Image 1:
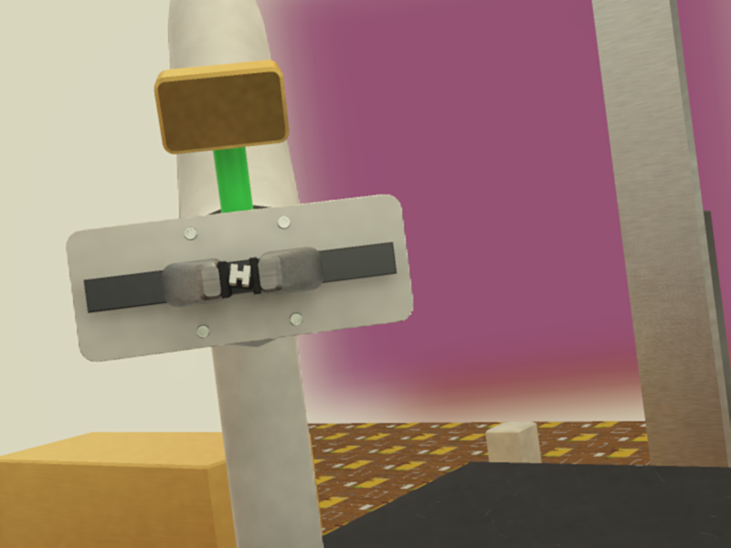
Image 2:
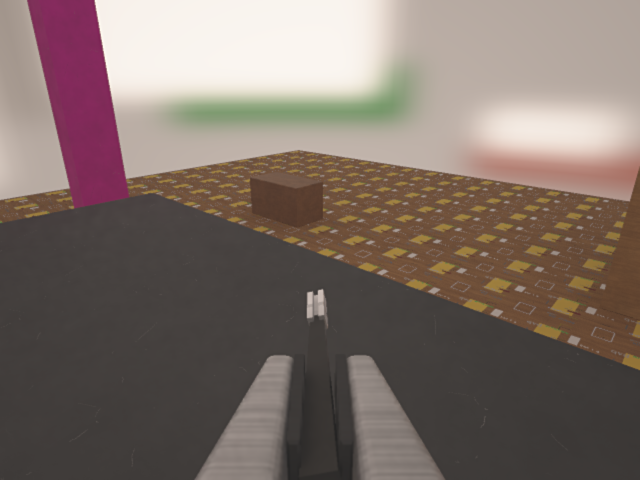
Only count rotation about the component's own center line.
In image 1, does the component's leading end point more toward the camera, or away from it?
Toward
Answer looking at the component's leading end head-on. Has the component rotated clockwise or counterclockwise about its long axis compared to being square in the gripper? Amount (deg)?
Clockwise, 13°
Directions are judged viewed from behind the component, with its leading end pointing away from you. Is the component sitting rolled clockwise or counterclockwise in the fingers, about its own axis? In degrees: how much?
Counterclockwise, 13°
